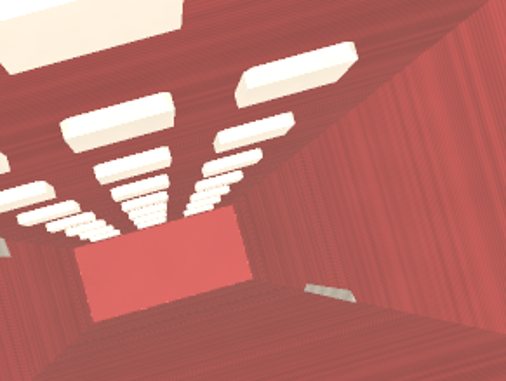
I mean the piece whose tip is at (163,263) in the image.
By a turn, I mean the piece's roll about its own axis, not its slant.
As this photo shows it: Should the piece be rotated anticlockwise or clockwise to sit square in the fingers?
clockwise
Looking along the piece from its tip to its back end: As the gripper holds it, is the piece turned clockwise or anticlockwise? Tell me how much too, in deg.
15.5° clockwise
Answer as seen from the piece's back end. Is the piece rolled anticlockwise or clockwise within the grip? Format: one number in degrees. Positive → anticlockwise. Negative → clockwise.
+15.5
